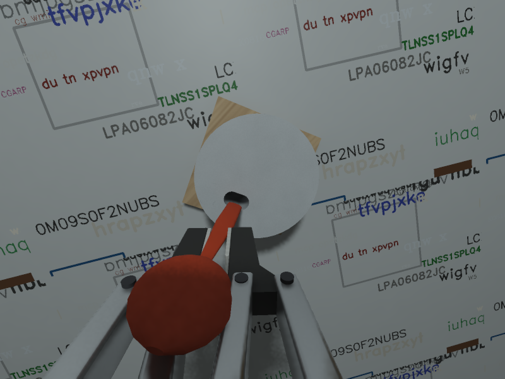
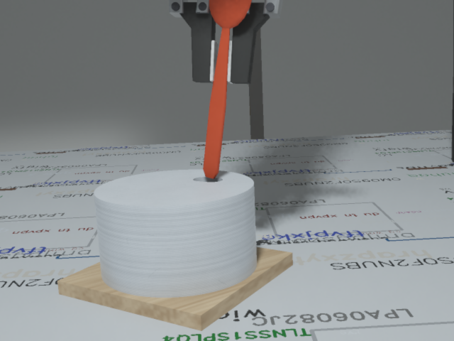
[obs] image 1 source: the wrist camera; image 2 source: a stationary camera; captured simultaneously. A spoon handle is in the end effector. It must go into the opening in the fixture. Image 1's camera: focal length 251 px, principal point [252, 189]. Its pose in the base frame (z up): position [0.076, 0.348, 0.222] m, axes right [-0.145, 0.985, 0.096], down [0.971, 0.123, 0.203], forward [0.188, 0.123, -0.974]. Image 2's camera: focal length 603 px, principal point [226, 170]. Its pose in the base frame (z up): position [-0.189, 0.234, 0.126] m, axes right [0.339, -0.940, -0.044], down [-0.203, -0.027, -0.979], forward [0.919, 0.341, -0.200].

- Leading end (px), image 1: [235, 204]
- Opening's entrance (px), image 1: [236, 200]
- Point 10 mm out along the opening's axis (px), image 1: [237, 204]
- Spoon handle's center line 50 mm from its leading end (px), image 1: [222, 229]
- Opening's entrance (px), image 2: [207, 179]
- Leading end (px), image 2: [210, 177]
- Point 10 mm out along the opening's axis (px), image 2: [206, 162]
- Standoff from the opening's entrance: 0.6 mm
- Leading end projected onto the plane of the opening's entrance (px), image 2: [210, 178]
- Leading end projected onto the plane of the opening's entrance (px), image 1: [235, 204]
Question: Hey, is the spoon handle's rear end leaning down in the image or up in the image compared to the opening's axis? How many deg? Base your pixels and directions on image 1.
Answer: Up, 1°
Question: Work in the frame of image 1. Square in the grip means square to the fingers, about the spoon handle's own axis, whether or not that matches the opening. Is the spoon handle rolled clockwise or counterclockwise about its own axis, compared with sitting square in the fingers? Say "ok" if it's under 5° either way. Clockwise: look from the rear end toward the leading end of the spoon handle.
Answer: Clockwise
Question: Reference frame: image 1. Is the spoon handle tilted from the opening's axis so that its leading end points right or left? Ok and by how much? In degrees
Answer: Right, 9°
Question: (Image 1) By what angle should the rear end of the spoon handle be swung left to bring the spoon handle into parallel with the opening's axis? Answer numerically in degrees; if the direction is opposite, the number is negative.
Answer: -9
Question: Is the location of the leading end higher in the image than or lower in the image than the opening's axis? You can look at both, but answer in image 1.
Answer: Lower
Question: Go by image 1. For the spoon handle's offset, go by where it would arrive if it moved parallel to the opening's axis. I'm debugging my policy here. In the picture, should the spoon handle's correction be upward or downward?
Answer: Upward
